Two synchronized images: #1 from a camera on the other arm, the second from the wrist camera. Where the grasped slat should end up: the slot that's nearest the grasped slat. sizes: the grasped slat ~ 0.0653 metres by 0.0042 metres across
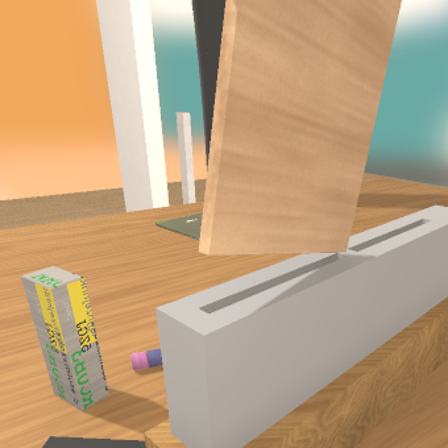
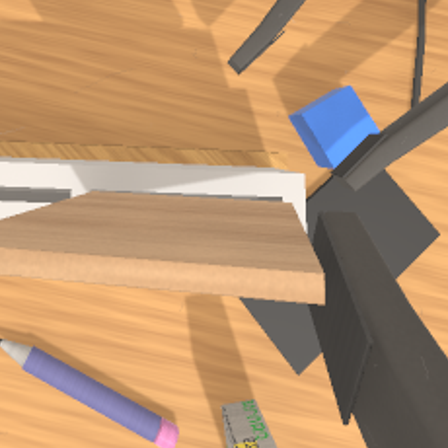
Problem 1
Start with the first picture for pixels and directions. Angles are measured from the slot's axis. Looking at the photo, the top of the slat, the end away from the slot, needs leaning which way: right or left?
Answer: left

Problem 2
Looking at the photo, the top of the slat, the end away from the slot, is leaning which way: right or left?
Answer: right

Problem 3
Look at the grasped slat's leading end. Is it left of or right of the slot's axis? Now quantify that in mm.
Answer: right, 0.1 mm

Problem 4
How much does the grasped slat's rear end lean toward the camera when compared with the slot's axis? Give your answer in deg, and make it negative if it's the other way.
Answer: -10
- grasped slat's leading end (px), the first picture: [285, 252]
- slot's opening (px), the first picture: [284, 278]
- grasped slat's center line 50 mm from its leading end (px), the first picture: [316, 72]
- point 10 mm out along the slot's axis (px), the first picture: [285, 248]
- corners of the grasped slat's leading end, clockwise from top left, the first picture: [198, 252], [336, 250], [346, 252], [208, 256]
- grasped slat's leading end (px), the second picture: [189, 203]
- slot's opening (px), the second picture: [186, 200]
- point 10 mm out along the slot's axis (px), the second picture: [189, 204]
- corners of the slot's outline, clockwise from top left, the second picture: [90, 189], [282, 197], [282, 211], [89, 204]
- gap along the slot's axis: 8.7 mm
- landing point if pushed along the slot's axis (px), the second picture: [186, 200]
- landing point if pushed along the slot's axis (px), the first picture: [284, 278]
